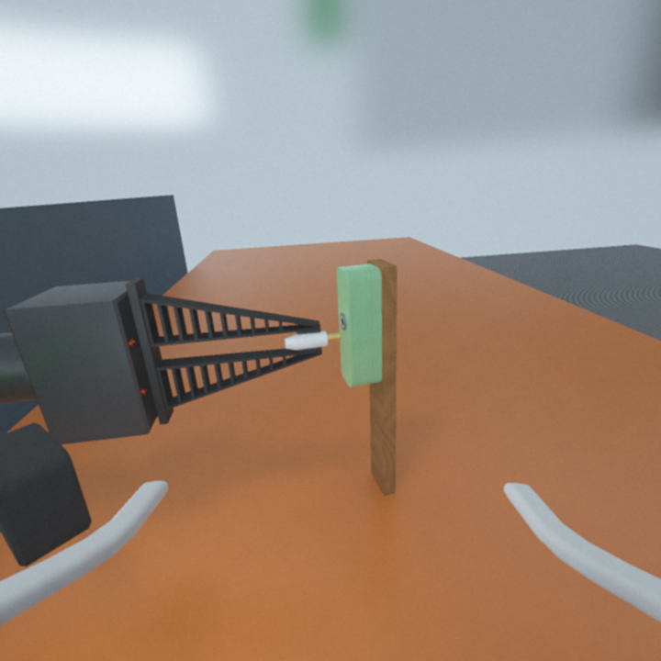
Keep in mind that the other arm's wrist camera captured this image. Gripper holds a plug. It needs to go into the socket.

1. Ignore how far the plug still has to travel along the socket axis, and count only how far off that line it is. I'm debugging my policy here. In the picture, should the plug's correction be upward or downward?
Upward
